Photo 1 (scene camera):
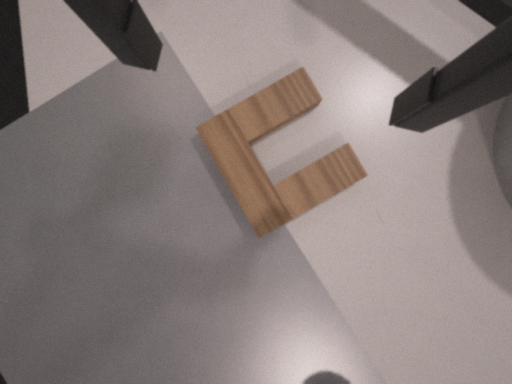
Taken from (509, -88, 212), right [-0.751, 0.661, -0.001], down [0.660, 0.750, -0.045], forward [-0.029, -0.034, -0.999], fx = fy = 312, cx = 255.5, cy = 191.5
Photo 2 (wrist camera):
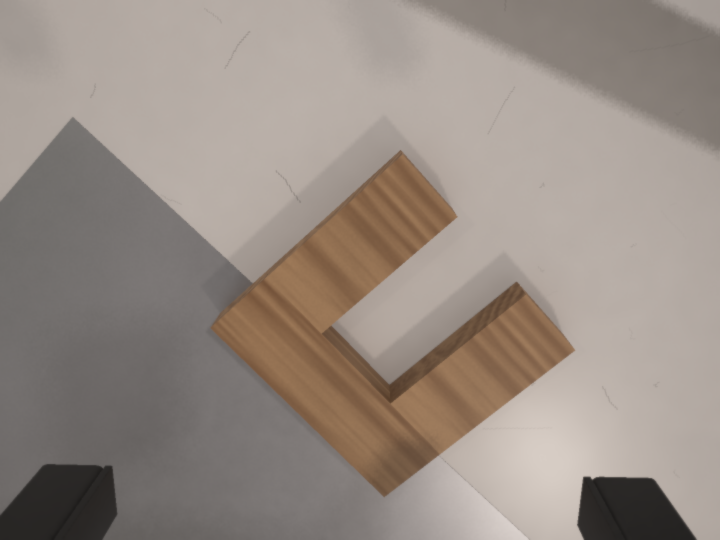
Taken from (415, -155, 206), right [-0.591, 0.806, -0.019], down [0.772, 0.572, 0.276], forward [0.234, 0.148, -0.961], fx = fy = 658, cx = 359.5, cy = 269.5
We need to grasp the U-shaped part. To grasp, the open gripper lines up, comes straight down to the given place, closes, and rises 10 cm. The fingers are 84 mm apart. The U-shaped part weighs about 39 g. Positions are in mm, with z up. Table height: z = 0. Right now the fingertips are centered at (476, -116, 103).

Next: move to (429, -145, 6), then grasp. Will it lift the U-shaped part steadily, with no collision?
No

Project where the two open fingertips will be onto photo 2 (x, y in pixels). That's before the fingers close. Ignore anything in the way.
(232, 138) and (512, 142)

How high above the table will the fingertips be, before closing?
6 mm
